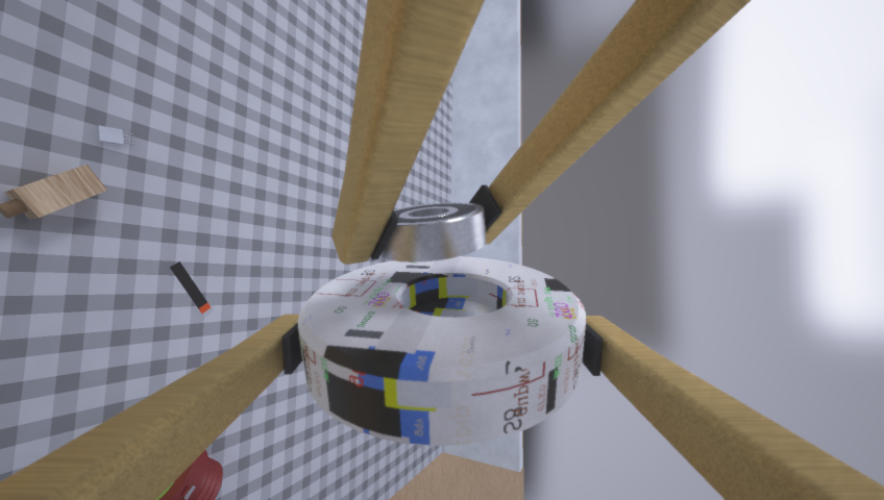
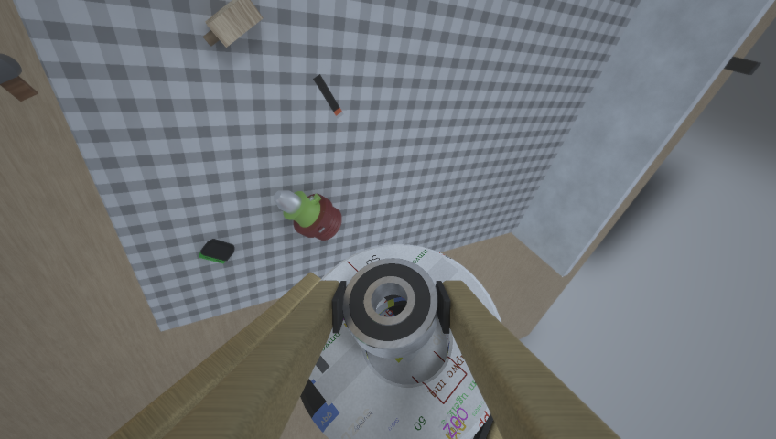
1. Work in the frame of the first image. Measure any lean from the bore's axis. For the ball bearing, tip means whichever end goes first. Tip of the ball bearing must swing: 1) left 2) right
1
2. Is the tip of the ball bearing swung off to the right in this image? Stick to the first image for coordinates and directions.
Yes.
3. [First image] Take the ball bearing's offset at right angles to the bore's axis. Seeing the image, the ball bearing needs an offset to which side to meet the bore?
The right
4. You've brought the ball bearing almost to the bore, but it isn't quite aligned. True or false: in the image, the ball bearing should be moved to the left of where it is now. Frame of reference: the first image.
False
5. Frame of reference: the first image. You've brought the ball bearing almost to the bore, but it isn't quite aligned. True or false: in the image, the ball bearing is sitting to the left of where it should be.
True
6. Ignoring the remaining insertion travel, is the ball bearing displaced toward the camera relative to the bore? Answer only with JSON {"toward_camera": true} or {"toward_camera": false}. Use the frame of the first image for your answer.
{"toward_camera": false}
